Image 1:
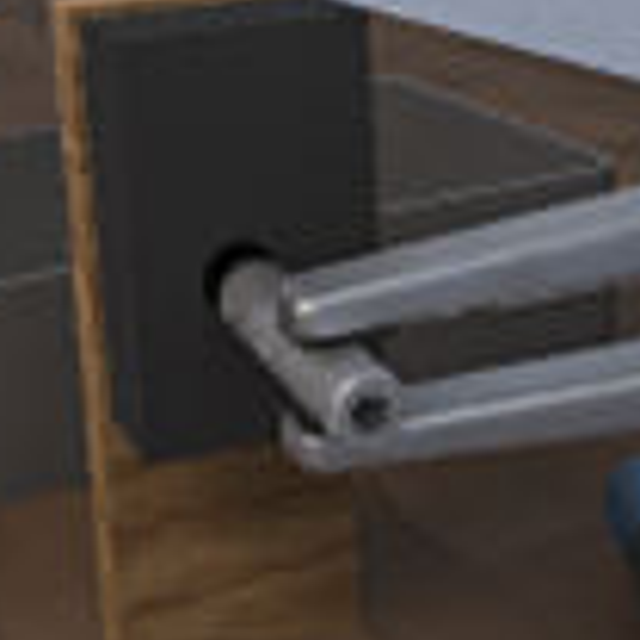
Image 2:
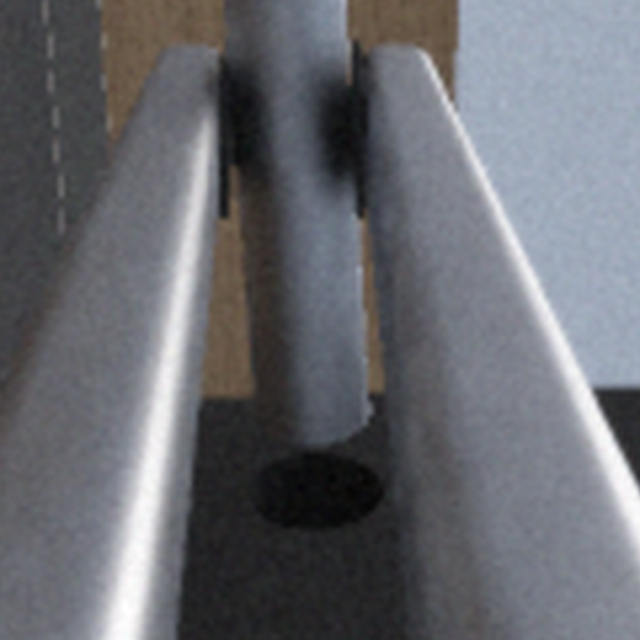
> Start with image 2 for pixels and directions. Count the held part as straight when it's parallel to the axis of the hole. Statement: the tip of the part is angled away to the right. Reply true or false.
true
